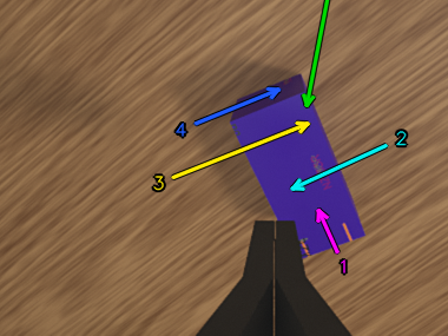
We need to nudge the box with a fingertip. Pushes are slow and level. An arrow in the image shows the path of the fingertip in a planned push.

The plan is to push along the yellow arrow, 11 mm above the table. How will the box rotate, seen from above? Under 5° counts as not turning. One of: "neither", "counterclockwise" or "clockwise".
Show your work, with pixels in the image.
The push goes from [173, 177] to [307, 123].
In the image, it goes mostly right.
The center of mass is at [299, 165]. Projected to the push's height, it's at [298, 158].
The push's line passes above the center of mass.
Pushing right, above the center of mass, turns it clockwise.
Answer: clockwise
